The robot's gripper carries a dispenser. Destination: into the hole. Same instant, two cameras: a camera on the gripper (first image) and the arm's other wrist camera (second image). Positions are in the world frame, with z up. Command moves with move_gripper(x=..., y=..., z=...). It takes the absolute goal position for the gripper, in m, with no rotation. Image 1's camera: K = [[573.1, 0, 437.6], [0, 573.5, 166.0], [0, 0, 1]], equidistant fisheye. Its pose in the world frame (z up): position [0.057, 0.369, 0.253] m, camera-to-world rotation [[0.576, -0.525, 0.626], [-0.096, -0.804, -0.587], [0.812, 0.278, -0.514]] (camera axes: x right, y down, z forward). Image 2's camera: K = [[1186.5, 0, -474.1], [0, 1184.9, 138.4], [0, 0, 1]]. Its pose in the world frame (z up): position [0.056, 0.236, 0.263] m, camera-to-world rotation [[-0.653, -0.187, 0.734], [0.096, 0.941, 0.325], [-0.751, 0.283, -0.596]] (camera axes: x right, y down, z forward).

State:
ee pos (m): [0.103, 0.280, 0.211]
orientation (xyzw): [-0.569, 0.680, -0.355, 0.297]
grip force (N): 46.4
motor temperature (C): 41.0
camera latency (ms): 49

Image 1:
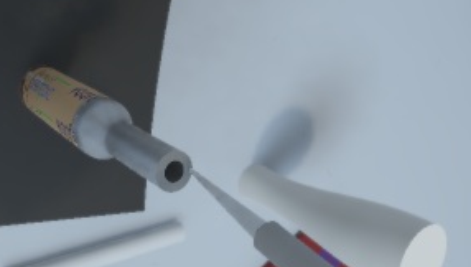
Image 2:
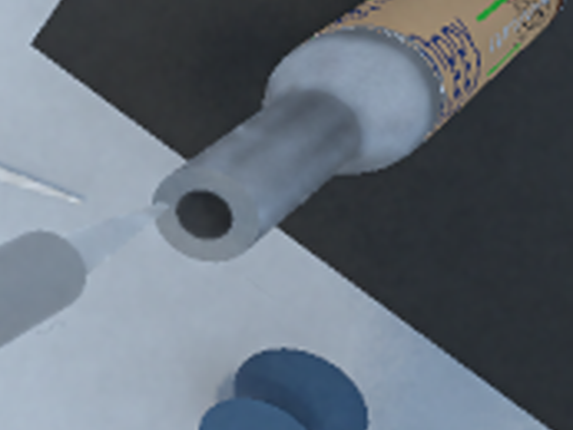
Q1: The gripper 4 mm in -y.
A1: move_gripper(x=0.103, y=0.276, z=0.211)
